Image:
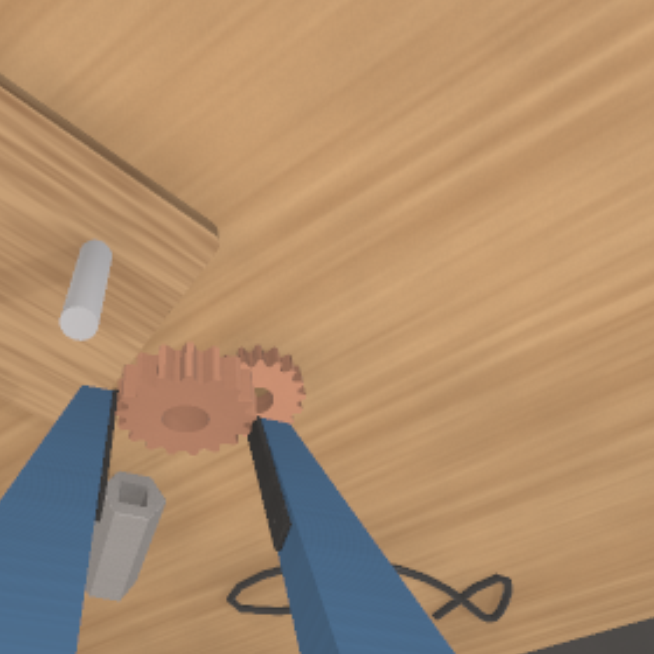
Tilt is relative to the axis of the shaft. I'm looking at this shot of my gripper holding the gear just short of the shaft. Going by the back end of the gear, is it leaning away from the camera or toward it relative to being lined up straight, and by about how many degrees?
Away from the camera, 17°
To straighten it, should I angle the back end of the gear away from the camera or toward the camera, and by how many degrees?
Toward the camera, 17 degrees
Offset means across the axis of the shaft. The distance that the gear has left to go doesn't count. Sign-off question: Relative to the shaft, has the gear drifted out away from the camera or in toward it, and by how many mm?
Out away from the camera, 8.0 mm
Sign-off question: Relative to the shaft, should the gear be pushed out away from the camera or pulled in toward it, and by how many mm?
In toward the camera, 8.0 mm
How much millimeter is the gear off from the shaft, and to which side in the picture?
24.0 mm to the right
